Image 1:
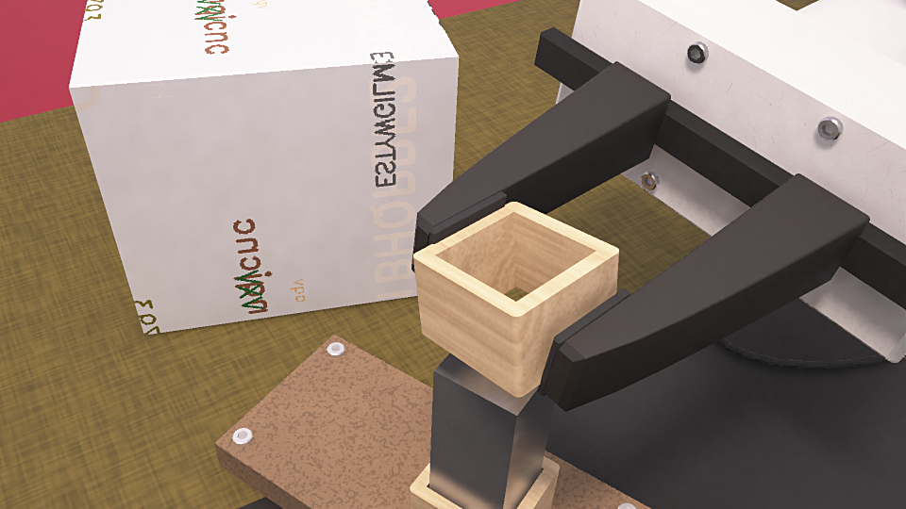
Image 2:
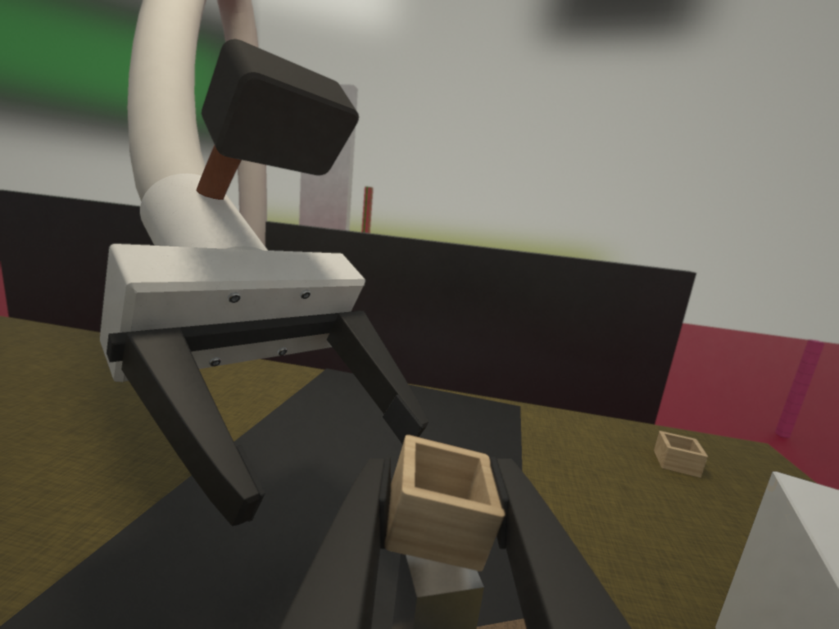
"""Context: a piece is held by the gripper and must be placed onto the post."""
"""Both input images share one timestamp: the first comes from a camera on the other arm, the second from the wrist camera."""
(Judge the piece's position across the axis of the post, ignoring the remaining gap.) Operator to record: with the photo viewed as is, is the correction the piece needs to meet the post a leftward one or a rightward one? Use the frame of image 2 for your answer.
Rightward

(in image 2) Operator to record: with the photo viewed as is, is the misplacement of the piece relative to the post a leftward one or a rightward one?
Leftward

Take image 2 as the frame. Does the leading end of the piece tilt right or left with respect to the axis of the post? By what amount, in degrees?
9° left

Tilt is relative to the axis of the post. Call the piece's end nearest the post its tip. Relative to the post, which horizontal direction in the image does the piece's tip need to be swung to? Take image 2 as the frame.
Right

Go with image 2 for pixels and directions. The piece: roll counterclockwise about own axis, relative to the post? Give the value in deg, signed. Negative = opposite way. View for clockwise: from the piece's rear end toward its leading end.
-14

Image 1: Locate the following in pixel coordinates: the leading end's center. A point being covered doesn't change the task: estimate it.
x=517, y=330

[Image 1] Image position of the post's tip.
x=499, y=362

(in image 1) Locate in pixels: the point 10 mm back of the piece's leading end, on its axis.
x=516, y=289

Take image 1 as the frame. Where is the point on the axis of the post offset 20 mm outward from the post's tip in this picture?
x=508, y=292

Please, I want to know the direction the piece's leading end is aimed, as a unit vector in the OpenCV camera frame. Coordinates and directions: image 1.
[0.07, 0.83, 0.55]

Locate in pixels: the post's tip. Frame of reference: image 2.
x=440, y=562

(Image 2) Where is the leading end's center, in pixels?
x=432, y=523

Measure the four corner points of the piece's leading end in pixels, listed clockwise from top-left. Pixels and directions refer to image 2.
x=391, y=482, x=471, y=501, x=483, y=573, x=383, y=550

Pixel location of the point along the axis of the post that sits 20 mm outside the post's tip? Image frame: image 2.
x=449, y=506

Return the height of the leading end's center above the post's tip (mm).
13.1

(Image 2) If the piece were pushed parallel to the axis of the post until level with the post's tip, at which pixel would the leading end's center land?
x=427, y=559

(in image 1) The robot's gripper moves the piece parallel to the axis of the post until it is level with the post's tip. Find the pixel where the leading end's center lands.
x=511, y=375

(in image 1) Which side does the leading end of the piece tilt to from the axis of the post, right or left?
Right

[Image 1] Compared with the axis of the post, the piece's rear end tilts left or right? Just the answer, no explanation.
Left
